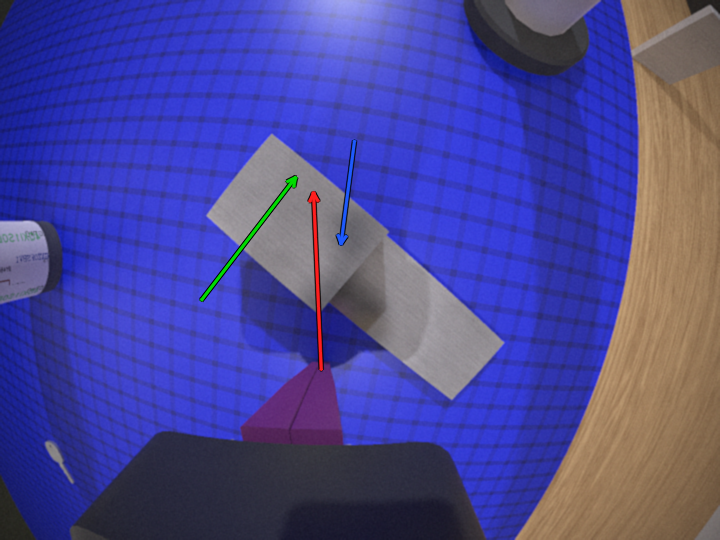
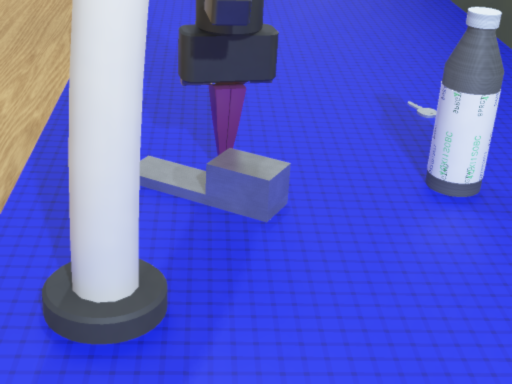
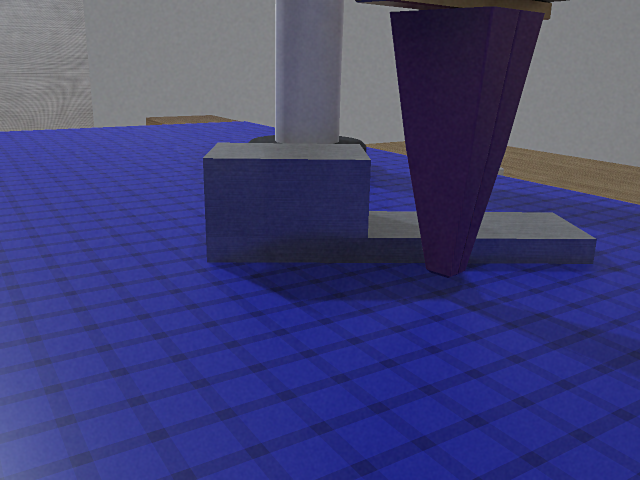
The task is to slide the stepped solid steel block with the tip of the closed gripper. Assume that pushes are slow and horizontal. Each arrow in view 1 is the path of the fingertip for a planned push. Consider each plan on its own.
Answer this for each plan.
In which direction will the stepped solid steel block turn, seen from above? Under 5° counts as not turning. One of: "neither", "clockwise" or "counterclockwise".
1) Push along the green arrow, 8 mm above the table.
clockwise
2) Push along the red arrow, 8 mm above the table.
clockwise
